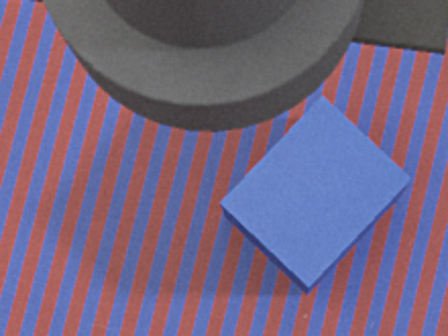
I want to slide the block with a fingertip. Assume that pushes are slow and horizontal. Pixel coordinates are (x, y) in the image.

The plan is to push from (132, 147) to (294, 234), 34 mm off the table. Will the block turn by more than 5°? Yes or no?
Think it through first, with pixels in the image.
In the image, it goes mostly right.
The center of mass is at (314, 199).
The push's line passes below the center of mass.
Pushing right, below the center of mass, turns it counterclockwise.
Answer: Yes
